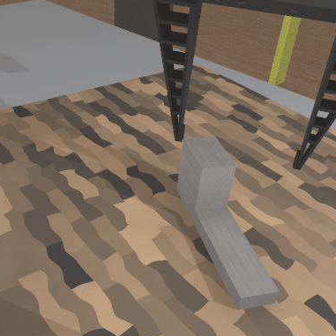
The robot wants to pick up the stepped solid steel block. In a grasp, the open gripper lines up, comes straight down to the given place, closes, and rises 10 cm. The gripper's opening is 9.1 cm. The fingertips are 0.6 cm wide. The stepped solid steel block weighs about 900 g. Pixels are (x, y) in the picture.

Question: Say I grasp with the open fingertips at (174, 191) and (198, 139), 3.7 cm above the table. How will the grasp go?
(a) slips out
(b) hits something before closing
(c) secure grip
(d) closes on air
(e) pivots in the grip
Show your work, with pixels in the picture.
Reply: Way in: clear.
The fingers overlap it by 2.0 cm from their tips.
They meet a corner or a slope.
That's too steep for friction to hold.
Answer: a
